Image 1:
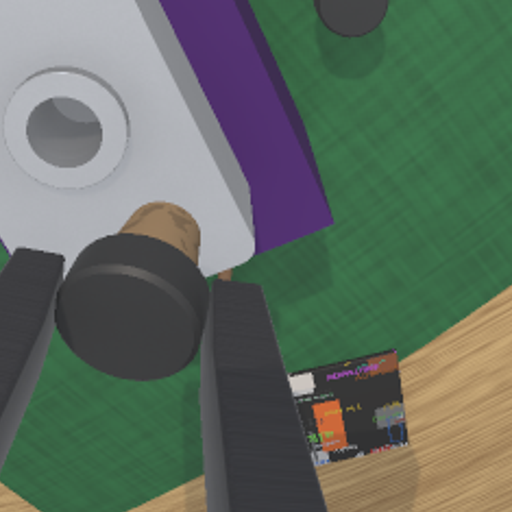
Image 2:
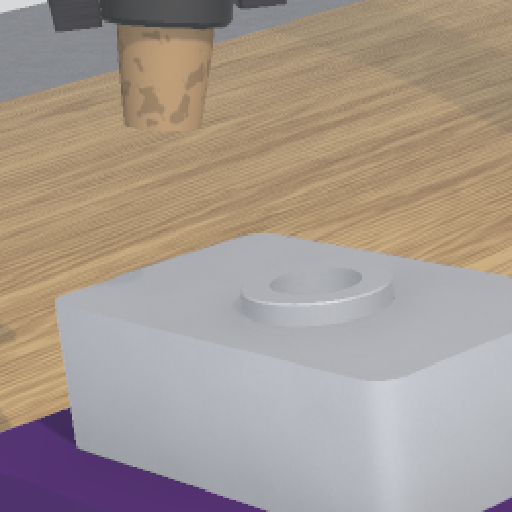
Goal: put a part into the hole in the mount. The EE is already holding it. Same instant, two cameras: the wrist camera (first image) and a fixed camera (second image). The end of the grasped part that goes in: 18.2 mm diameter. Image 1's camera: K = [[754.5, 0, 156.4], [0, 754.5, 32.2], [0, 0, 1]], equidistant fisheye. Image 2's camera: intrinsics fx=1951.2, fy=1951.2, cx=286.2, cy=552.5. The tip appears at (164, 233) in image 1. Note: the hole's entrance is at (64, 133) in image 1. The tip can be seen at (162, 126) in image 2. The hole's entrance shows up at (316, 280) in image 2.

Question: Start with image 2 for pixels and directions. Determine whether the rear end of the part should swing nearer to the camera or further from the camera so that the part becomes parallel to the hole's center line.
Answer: nearer
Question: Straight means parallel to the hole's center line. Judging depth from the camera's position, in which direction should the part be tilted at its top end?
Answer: Toward the camera's position
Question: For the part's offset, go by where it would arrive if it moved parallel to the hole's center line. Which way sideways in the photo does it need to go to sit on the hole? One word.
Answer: right
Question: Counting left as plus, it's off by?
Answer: 26.7 mm
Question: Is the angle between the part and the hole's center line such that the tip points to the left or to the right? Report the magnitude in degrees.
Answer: 8 degrees left
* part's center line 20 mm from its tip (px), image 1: (139, 292)
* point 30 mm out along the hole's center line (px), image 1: (37, 190)
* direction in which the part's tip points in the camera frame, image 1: [0.23, -0.30, 0.93]
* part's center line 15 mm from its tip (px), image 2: (164, 45)
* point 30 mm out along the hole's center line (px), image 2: (302, 130)
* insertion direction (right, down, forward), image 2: [0.09, 0.91, 0.40]
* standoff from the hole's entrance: 33.5 mm
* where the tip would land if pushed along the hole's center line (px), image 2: (182, 294)
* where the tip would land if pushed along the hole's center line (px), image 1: (172, 162)
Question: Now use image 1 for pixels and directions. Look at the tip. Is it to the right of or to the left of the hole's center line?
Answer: right
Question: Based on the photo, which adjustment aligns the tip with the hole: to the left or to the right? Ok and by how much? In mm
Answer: 26.7 mm left
